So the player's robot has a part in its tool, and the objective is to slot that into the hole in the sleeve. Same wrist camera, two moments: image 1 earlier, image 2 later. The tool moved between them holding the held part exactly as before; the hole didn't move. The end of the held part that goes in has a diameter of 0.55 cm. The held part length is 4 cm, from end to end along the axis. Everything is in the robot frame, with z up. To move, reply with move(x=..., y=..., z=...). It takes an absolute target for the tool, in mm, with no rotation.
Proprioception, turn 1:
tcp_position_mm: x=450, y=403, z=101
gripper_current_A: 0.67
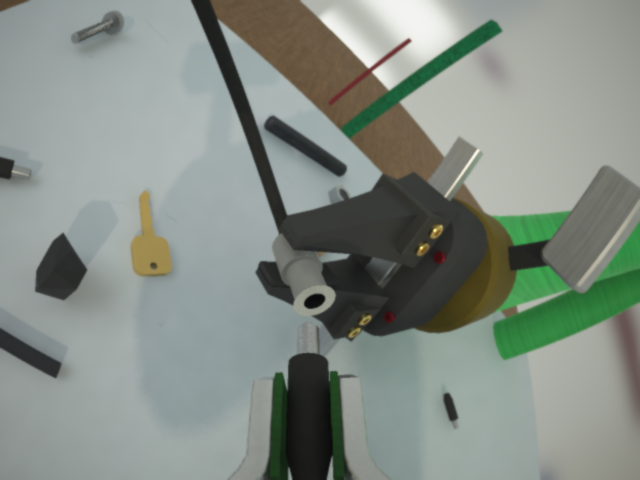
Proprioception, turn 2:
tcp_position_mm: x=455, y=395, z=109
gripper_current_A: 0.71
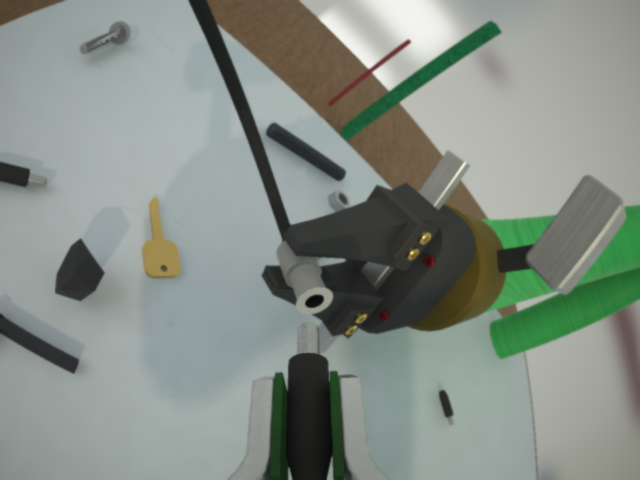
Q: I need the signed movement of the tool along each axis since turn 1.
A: x=5, y=-8, z=8

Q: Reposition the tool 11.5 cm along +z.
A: move(x=455, y=395, z=224)
